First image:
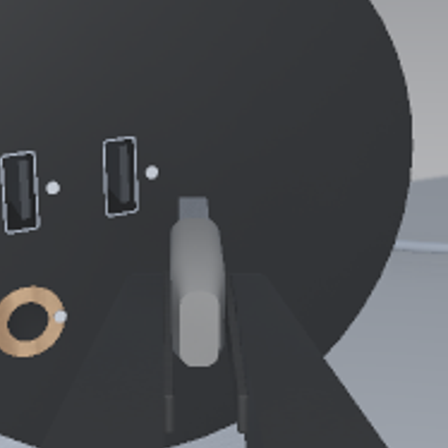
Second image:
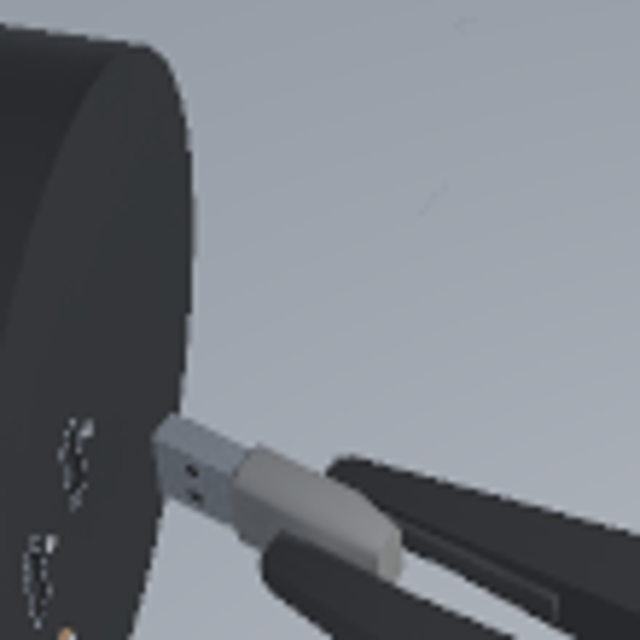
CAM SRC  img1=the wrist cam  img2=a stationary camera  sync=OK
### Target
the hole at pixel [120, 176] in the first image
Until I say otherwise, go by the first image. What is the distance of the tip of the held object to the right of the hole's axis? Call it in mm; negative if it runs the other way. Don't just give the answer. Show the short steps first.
Tip at (192, 233), hole at (120, 176)
Gap along the axis ≈ 8.2 mm
Pushed straight in, it lands at (174, 214)
Its miss has a component of 53.9 px to the right
Scale that way ≈ 5.88 px/mm
Offset = 53.9 / 5.88 = 9.2 mm
So: 9.2

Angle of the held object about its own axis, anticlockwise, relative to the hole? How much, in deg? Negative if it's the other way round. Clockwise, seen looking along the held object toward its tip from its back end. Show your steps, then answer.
Across its tip, its midline runs from (177, 233) to (206, 233)
Matched to the hole, that would run from (177, 233) to (206, 232)
So it's rolled about 2° clockwise
So: -2

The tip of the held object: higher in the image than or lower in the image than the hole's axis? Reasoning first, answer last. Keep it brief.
Tip at (192, 233), hole at (120, 176)
Gap along the axis ≈ 8.2 mm
Pushed straight in, it lands at (174, 214)
Its miss has a component of 44.9 px toward the bottom of the picture
Scale that way ≈ 5.83 px/mm
Offset = 44.9 / 5.83 = 7.7 mm
So: lower

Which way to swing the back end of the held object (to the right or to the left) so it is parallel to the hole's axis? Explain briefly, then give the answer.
Tip at (192, 233)
30 mm back along its center line: (198, 321)
If it were straight, that would be at (274, 318)
The difference has a component of 71.1 px to the left
At about 7.08 px/mm, that's 71.1 / 7.08 = 10.0 mm
Its back end leans asin(10.0 / 30) = 19° that way, so its tip points to the right
So: right

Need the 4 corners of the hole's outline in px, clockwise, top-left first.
(104, 142), (133, 137), (136, 210), (107, 215)

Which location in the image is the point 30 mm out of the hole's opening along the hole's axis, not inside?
(187, 249)

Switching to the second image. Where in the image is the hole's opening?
(73, 465)

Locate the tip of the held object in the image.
(165, 452)

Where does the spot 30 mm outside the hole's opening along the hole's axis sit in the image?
(319, 505)

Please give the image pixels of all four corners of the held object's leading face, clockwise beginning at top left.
(171, 409), (181, 468), (160, 494), (150, 436)

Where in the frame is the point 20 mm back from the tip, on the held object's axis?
(303, 519)

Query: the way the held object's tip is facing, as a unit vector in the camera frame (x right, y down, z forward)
[-0.85, -0.39, 0.36]

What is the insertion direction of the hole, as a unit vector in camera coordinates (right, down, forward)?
[-0.98, -0.15, 0.16]

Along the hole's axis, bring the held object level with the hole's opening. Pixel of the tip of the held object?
(100, 441)

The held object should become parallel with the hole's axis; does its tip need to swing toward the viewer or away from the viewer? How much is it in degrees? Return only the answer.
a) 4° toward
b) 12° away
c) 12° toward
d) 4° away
c

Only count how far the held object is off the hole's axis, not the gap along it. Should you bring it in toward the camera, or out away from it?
In toward the camera

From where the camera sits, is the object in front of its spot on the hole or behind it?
behind
